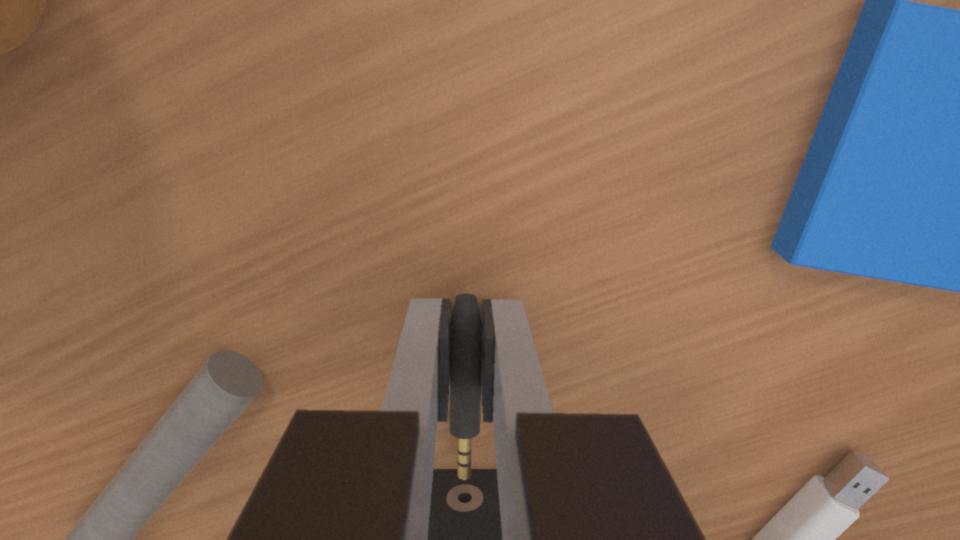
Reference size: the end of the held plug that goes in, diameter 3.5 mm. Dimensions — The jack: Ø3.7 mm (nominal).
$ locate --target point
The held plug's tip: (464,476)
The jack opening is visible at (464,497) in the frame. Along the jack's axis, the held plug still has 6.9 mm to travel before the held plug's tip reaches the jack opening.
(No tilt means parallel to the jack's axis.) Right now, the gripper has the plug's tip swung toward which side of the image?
Left

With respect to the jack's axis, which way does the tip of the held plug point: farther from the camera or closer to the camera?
Closer

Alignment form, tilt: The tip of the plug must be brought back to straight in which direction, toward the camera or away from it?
The tip must be brought back 3.5° away from the camera.

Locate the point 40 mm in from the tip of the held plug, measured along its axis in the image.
(465,335)

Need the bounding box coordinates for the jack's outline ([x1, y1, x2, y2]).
[457, 492, 471, 503]

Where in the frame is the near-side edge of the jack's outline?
(465,503)

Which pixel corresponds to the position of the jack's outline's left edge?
(457,498)

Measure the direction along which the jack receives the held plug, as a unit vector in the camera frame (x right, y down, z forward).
[0.03, 0.92, 0.39]

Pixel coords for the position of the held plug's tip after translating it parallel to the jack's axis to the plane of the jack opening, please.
(465,497)
